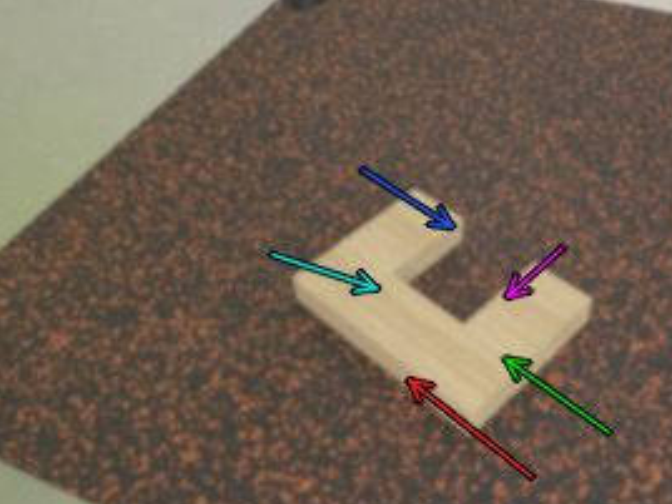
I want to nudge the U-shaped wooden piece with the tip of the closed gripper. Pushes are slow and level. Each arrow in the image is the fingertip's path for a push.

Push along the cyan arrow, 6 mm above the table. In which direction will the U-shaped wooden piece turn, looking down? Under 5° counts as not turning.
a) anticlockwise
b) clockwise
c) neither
c
